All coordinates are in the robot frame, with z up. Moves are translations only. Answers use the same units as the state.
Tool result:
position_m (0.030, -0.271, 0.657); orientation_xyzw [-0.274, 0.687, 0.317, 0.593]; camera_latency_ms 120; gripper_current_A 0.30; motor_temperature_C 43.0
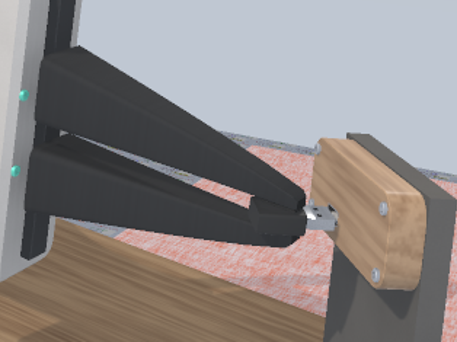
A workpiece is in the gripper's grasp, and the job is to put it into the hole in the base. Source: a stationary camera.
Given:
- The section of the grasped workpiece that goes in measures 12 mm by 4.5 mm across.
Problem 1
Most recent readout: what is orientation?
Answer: [-0.274, 0.687, 0.317, 0.593]
